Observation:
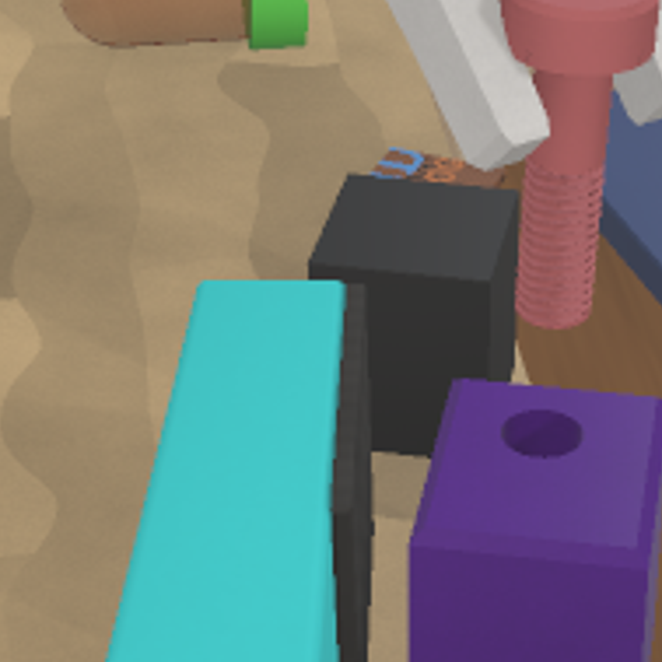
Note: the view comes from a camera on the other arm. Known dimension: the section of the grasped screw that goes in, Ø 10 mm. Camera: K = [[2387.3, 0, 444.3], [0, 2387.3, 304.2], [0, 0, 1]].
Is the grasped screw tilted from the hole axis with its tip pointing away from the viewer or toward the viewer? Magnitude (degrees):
Toward, 2 deg

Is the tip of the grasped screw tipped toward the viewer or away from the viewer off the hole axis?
Toward

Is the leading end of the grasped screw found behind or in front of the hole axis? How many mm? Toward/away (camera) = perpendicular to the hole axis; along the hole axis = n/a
In front, 3.7 mm

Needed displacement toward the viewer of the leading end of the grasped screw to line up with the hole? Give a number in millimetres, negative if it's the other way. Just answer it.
-3.7

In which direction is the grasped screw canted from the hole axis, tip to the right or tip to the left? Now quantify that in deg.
Left, 2 deg

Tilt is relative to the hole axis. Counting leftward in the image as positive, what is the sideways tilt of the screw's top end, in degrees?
-2°

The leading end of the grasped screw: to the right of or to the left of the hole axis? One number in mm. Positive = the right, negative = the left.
+0.7

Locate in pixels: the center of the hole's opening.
[542, 433]

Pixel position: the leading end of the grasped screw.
[552, 310]

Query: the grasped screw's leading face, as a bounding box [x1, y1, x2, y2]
[515, 291, 589, 330]

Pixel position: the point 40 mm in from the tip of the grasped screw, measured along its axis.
[577, 24]

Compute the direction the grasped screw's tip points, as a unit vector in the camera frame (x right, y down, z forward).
[-0.05, 0.86, 0.51]

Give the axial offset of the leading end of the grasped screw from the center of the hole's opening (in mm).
22.0 mm

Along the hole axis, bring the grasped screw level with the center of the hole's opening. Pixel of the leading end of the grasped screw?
[546, 449]
